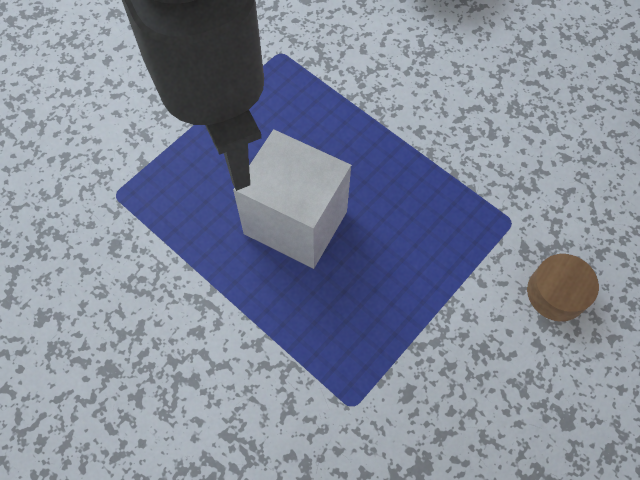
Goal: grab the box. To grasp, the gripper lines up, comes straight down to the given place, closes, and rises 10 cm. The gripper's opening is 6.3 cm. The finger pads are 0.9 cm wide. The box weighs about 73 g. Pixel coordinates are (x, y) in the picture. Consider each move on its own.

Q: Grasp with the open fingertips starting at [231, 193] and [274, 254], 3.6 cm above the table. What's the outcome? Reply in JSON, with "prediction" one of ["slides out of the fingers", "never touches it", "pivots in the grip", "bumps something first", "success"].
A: {"prediction": "slides out of the fingers"}

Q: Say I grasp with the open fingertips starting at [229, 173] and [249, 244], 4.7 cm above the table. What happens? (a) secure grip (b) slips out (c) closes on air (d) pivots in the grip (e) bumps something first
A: b

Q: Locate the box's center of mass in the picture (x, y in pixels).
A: [294, 201]
